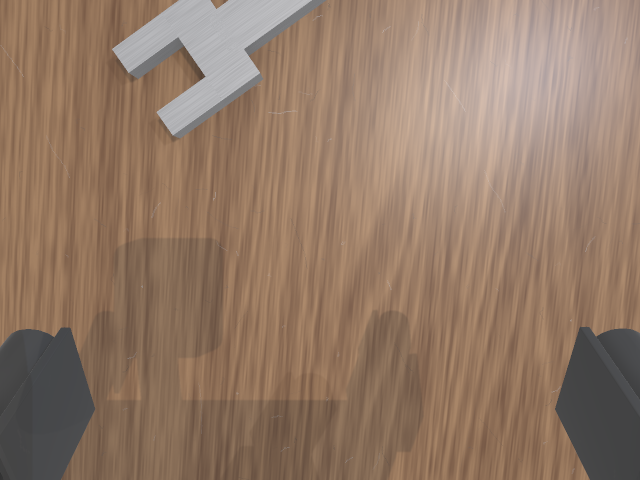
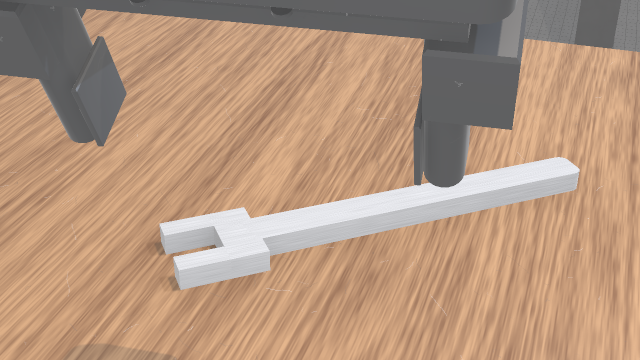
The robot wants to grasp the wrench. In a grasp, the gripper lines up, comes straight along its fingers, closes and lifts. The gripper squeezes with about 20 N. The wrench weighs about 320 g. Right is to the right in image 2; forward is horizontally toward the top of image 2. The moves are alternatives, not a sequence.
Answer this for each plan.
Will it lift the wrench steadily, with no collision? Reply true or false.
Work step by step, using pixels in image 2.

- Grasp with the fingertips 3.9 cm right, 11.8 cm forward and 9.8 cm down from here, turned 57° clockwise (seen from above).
Open fingertips: (334, 160) and (409, 261)
Their height above the table: 0.9 cm
Way in: clear.
The fingers overlap it by 0.6 cm from their tips.
Width at the pads: 1.6 cm
Once gripped, the pads press on it head-on.
Weight: about 320 g
Center of mass: (367, 214)
The pads can hold that.
Answer: true

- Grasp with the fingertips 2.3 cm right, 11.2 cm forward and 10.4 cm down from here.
Open fingertips: (237, 213) and (432, 239)
Their height above the table: 0.3 cm
Way in: a finger hits the wrench at (225, 216).
Answer: false

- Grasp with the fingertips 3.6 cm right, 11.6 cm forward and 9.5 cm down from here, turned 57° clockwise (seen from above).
Open fingertips: (327, 158) and (401, 259)
Their height above the table: 1.1 cm
Way in: clear.
The fingers overlap it by 0.3 cm from their tips.
Width at the pads: 1.6 cm
Once gripped, the pads press on it head-on.
Weight: about 320 g
Center of mass: (367, 214)
The pads can hold that.
Answer: true

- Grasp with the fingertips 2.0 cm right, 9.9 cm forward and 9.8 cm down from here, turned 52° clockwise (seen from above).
Open fingertips: (286, 182) and (376, 287)
Their height above the table: 0.9 cm
Way in: clear.
The fingers overlap it by 0.6 cm from their tips.
Width at the pads: 1.6 cm
Once gripped, the pads press on it head-on.
Weight: about 320 g
Center of mass: (367, 214)
The pads can hold that.
Answer: true

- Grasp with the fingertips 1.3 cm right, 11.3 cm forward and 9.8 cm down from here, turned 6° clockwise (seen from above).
Open fingertips: (220, 195) and (409, 231)
Their height above the table: 0.9 cm
Way in: clear.
The fingers overlap it by 0.6 cm from their tips.
They meet a corner or a slope.
That's too steep for friction to hold.
Answer: false
